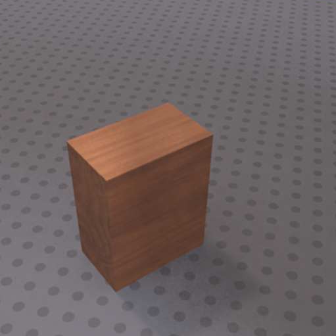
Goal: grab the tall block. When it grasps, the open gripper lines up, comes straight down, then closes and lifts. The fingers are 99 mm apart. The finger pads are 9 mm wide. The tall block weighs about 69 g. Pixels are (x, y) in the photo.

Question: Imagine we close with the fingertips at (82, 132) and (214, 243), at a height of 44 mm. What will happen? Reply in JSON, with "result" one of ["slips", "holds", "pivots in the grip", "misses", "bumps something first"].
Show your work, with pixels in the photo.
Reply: Way in: clear.
The fingers overlap it by 24 mm from their tips.
Width at the pads: 31 mm
Once gripped, the pads press on it head-on.
Weight: about 69 g
Center of mass: (142, 197), 1 mm horizontally from the middle of where it's gripped
The pads can hold that.
Answer: {"result": "holds"}
